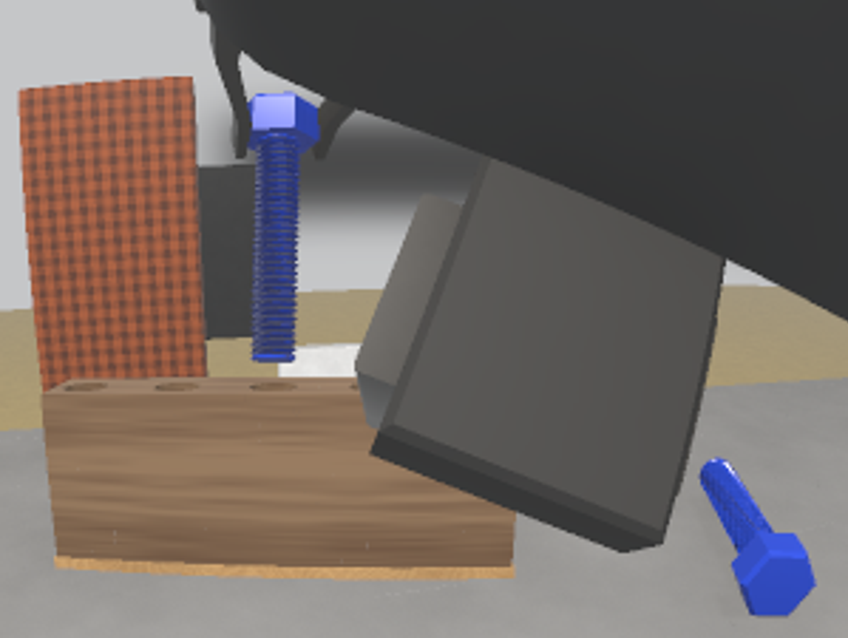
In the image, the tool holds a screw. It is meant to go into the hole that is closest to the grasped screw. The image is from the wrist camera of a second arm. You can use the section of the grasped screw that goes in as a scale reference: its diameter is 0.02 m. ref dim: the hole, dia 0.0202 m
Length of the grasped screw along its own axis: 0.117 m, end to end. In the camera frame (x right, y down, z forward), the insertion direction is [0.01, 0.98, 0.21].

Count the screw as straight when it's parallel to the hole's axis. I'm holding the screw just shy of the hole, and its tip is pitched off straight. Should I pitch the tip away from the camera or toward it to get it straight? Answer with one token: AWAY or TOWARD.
AWAY
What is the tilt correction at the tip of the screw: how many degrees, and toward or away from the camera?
15° away from the camera
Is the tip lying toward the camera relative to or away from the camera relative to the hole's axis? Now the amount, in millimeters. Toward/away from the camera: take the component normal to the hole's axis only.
Unclear from this view: probably between 7 mm toward and 20 mm away. I'd look again from closer, or from another side.
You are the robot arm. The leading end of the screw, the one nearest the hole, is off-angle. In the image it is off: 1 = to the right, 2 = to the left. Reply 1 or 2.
2
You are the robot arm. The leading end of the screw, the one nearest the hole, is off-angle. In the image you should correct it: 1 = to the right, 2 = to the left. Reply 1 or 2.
1
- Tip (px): (273, 360)
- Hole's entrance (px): (273, 386)
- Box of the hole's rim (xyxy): [250, 382, 297, 391]
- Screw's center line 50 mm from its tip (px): (275, 245)
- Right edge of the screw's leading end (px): (294, 361)
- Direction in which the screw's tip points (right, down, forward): [-0.02, 1.00, -0.05]
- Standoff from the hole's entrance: 11 mm
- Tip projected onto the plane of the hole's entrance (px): (273, 386)
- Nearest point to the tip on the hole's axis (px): (273, 360)
